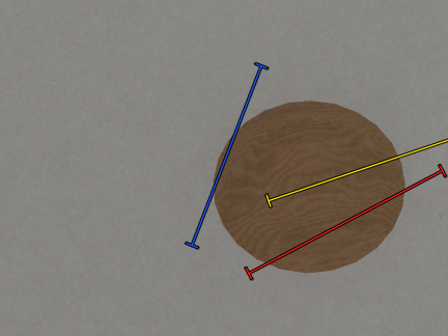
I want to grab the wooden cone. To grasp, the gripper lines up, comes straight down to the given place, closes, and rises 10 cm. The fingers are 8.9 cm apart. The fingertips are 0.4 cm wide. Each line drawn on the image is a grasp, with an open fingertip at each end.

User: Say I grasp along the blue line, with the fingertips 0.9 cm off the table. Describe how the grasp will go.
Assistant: The fingers miss it, and close on air.
